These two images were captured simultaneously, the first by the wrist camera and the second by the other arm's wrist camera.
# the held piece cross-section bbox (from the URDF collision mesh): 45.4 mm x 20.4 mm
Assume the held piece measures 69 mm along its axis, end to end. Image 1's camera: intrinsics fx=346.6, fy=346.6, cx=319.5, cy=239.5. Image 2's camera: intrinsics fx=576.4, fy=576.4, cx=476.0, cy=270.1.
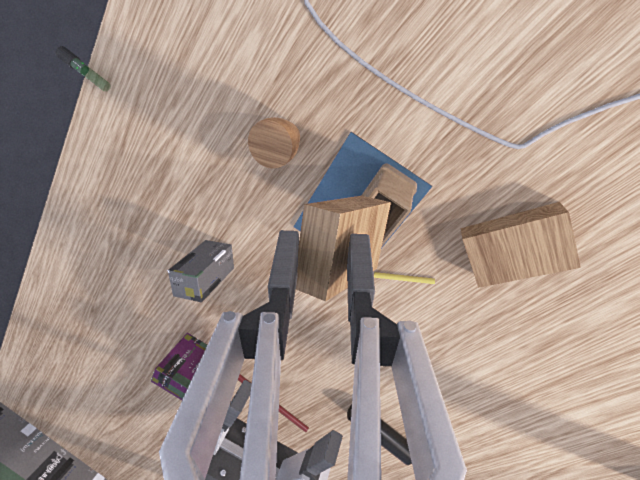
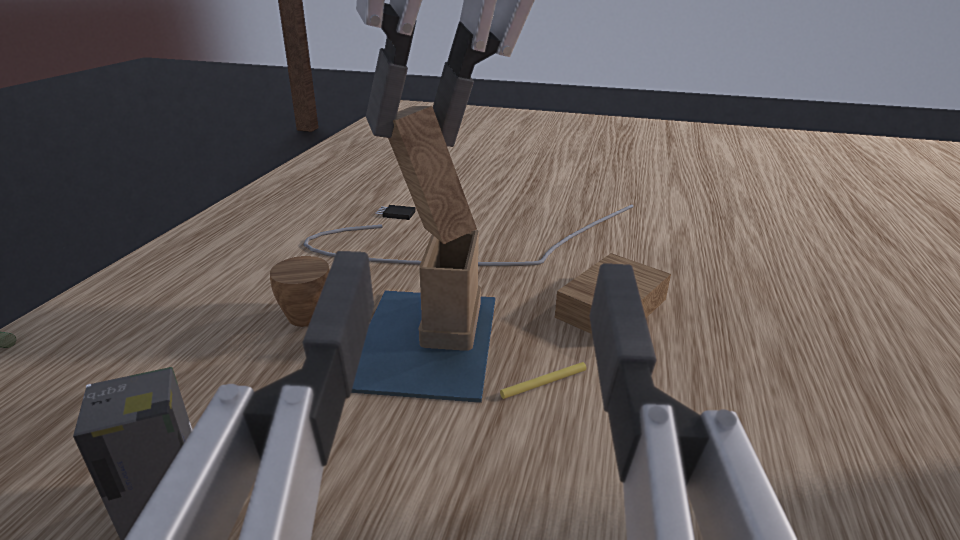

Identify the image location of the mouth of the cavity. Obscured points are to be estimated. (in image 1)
[371, 227]
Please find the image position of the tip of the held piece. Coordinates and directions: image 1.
[369, 232]
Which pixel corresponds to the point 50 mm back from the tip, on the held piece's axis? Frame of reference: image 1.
[333, 246]
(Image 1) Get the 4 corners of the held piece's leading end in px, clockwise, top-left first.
[361, 195], [390, 202], [376, 268], [349, 259]
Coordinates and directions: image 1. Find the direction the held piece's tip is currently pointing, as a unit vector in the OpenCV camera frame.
[0.51, -0.17, 0.84]
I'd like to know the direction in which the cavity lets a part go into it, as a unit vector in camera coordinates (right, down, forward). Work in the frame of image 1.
[0.27, -0.44, 0.85]
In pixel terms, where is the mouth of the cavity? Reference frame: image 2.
[450, 247]
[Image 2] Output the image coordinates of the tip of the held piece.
[449, 228]
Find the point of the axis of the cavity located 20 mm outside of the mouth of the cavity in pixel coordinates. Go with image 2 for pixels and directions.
[450, 216]
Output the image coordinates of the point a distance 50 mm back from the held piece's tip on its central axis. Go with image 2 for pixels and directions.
[417, 147]
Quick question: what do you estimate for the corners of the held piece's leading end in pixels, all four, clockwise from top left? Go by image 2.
[424, 228], [454, 214], [477, 229], [443, 244]
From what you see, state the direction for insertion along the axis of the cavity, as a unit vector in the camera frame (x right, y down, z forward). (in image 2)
[-0.01, 0.87, 0.49]
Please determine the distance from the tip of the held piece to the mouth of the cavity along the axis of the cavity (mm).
11.8 mm
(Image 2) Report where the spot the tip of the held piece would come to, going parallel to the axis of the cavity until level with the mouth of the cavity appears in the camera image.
[449, 246]
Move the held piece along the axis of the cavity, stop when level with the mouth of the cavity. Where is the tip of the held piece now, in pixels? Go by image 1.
[372, 225]
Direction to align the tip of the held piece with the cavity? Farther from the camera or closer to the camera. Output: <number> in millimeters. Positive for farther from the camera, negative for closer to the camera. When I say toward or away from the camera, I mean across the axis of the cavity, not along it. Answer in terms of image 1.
1.6
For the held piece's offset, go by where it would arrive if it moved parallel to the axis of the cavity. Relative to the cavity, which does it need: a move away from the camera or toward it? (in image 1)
away
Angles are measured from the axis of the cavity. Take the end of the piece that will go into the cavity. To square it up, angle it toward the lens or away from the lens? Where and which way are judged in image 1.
Toward the lens
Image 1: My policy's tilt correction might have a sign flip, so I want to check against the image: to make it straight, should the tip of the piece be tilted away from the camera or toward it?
The tip should be tilted toward the camera.
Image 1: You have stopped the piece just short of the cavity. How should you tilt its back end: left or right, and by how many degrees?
Right, 18.2°
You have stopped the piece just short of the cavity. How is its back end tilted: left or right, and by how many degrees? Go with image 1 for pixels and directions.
Left, 18.2°
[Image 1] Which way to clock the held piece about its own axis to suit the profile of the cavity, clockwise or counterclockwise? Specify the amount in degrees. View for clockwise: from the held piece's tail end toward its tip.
clockwise, 26.4°
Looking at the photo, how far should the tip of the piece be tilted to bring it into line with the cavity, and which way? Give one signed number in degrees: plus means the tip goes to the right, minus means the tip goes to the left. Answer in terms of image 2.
-19.4°
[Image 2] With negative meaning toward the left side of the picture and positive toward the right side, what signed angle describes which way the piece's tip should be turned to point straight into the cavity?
-19.4°
